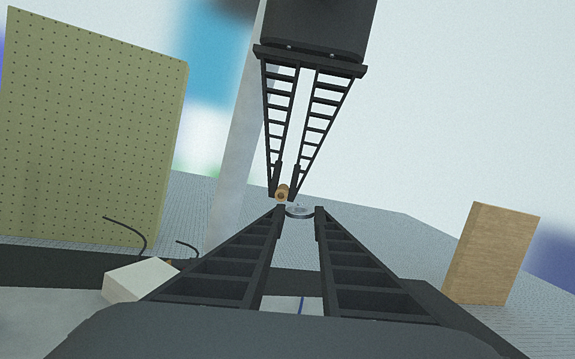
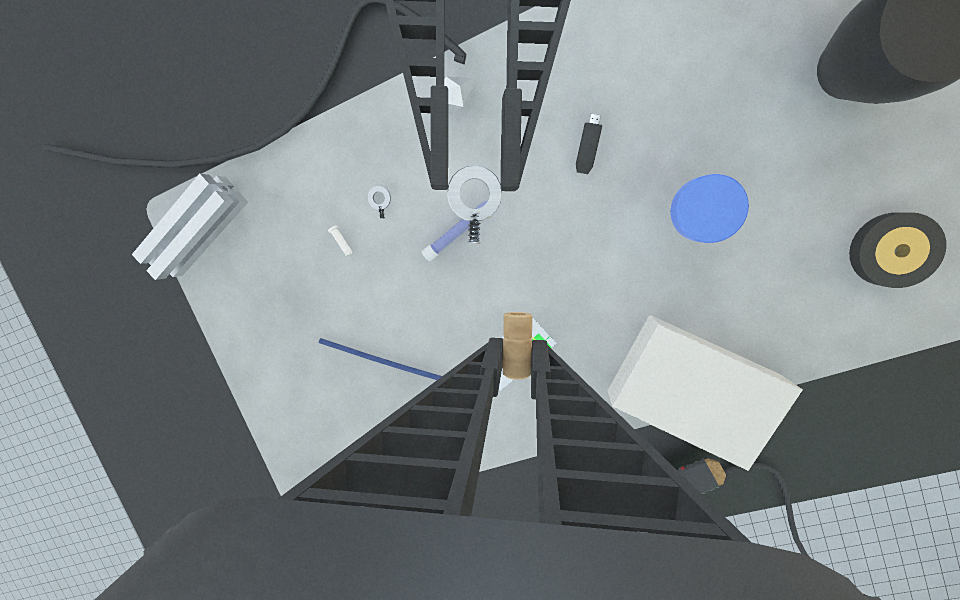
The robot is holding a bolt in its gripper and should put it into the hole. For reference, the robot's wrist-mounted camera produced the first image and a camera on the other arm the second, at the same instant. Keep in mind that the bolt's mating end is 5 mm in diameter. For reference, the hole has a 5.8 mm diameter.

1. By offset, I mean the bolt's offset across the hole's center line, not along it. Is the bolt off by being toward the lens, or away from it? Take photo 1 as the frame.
Toward the lens, 4 mm.
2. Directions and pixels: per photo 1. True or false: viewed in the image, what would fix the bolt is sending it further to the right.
False
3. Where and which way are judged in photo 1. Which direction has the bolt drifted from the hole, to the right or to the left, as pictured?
It has drifted to the right.
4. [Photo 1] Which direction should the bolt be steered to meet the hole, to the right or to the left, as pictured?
It should be steered to the left.
